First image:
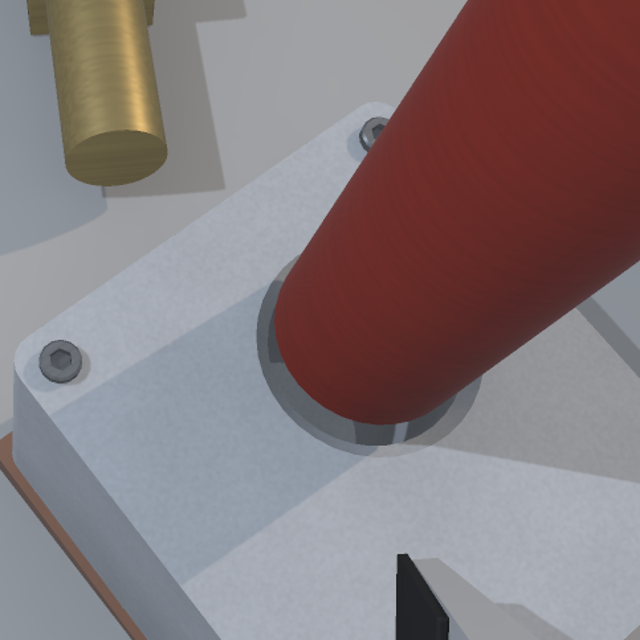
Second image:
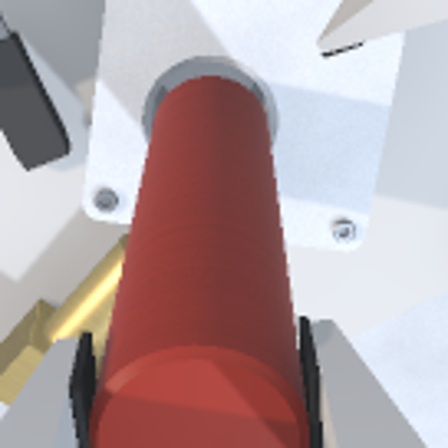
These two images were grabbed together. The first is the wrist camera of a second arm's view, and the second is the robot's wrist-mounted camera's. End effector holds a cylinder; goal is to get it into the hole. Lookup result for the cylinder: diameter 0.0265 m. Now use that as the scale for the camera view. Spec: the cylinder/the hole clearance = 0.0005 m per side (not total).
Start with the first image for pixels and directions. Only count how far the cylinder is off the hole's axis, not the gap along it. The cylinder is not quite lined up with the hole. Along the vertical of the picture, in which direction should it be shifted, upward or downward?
Downward
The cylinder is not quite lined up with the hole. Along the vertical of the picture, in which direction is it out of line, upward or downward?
Upward
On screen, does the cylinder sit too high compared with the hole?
Yes
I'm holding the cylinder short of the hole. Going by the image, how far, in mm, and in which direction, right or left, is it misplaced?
1.0 mm, left
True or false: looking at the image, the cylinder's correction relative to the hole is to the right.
True
